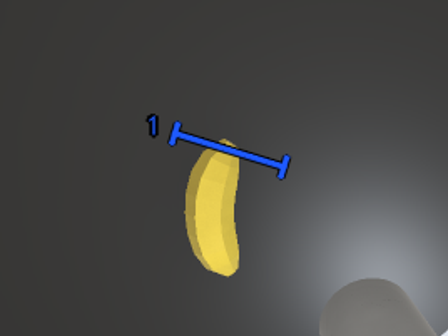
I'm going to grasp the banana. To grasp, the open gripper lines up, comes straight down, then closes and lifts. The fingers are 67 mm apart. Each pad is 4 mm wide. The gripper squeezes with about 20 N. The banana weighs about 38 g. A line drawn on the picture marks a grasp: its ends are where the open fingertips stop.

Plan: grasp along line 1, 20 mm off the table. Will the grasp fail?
Yes
